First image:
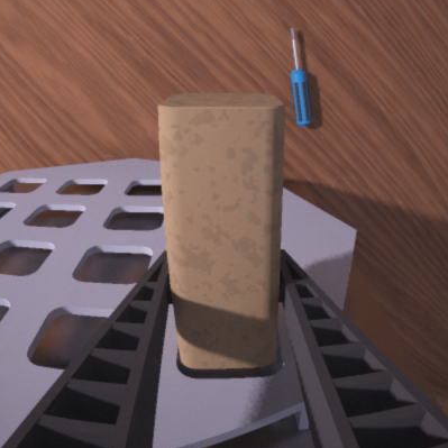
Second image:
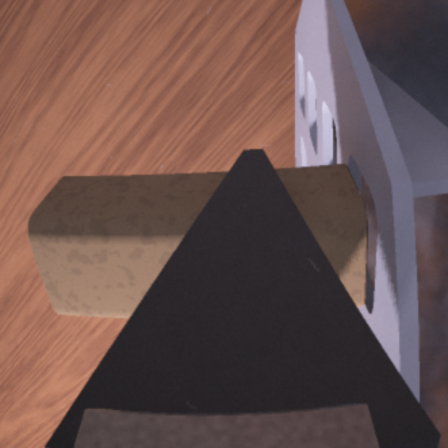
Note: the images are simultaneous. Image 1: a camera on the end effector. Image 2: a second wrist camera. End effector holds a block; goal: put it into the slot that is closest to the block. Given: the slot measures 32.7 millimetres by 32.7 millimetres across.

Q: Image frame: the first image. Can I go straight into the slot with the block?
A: Yes. It's lined up and straight, so push it straight in.
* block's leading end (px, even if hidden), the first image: (227, 337)
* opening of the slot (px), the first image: (229, 342)
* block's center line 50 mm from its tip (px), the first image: (222, 193)
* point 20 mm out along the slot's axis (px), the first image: (227, 292)
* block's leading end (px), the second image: (354, 233)
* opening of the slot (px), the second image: (359, 232)
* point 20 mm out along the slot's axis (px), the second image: (277, 239)
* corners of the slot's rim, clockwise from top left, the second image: (347, 146), (378, 206), (372, 326), (347, 250)
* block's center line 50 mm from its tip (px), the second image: (151, 244)
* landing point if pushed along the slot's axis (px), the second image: (359, 232)
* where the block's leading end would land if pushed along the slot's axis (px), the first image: (227, 340)
